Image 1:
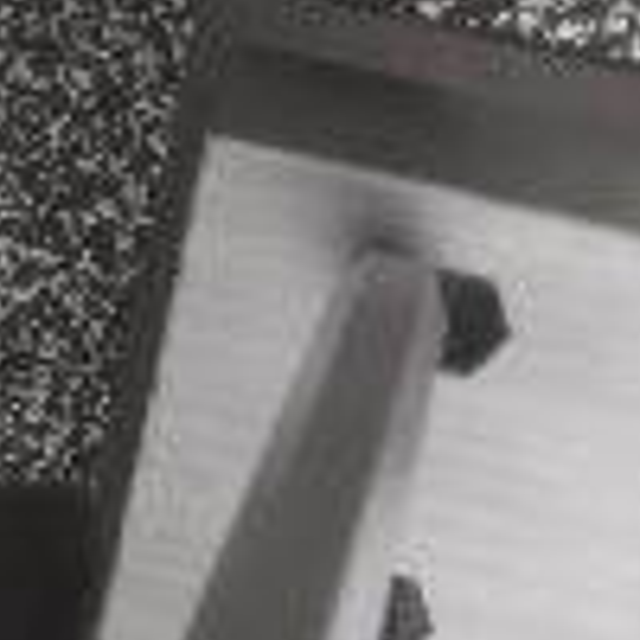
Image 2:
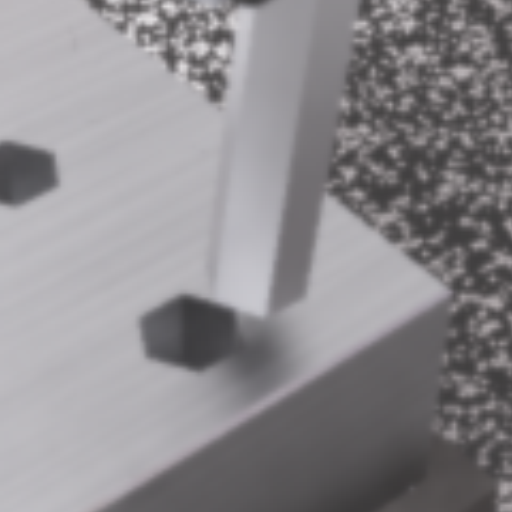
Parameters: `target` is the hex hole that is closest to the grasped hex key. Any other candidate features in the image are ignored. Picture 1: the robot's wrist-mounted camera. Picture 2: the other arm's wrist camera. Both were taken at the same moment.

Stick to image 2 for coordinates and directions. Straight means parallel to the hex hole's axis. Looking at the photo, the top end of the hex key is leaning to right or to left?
right
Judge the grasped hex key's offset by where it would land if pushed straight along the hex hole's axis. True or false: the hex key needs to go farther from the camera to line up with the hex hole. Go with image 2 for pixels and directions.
False
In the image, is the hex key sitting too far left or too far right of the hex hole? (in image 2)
Right
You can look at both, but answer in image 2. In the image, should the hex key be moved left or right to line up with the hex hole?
Left
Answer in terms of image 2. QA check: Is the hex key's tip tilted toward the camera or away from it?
The tip is tilted 4° toward the camera.
